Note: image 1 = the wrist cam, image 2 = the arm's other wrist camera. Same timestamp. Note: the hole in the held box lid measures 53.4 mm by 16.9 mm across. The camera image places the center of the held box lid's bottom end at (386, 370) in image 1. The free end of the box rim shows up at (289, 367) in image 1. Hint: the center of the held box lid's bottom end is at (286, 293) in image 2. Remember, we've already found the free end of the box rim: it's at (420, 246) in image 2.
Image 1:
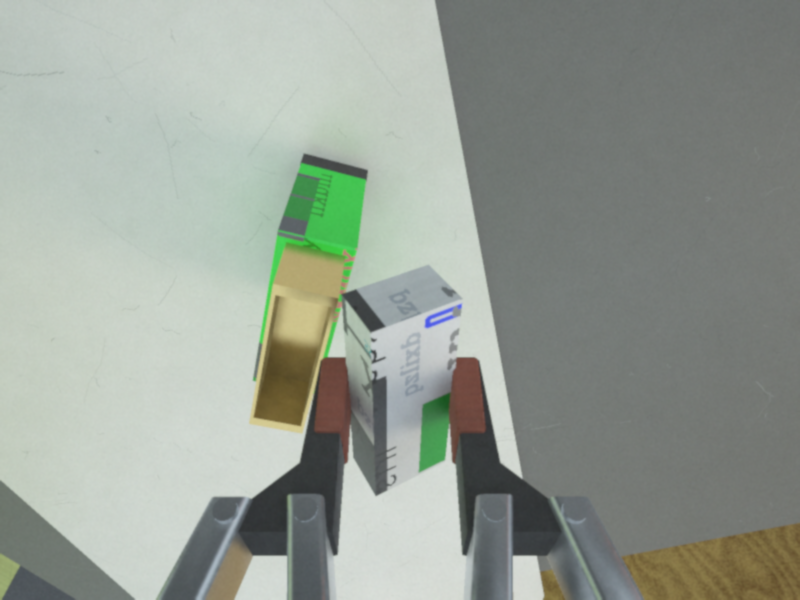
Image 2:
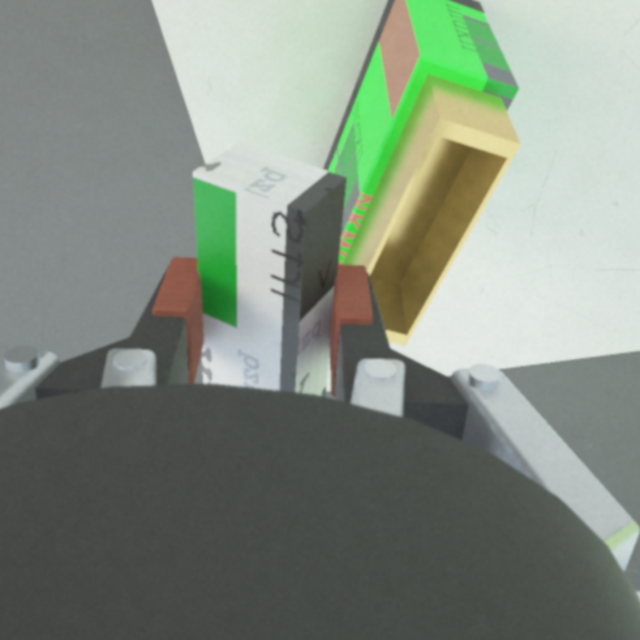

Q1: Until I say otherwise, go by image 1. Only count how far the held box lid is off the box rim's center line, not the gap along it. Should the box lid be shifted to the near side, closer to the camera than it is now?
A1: No

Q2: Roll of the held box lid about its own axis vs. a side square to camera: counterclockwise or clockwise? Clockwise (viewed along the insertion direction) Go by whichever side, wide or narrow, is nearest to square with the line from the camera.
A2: Clockwise

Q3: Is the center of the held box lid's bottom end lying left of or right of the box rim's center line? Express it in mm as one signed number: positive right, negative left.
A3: 24.4

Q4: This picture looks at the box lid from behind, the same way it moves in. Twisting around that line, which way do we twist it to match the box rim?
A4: Clockwise.

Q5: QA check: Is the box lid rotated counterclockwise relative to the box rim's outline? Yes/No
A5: Yes

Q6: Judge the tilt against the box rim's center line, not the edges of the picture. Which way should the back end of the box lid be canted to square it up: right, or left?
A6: It should be canted left.

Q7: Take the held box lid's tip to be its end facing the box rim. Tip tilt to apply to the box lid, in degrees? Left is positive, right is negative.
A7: -30.0°
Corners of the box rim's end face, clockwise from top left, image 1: (273, 283), (338, 298), (302, 433), (248, 424)
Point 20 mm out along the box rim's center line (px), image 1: (275, 427)
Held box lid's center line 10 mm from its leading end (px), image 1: (406, 398)
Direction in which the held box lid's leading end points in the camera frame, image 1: [-0.49, -0.57, 0.66]
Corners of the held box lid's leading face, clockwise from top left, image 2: (240, 141), (347, 176), (324, 418), (241, 379)
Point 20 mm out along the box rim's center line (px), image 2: (432, 314)
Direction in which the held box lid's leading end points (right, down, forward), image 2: [0.49, -0.52, 0.70]
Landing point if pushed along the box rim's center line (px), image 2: (287, 268)
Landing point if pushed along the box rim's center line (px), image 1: (387, 348)

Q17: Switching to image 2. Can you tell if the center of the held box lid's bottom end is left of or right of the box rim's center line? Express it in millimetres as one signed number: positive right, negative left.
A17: -26.6

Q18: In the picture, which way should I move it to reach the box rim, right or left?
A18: right

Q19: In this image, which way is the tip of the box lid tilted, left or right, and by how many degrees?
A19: Right, 29.3 degrees

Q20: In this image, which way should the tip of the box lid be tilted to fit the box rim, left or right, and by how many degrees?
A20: Left, 29.3 degrees
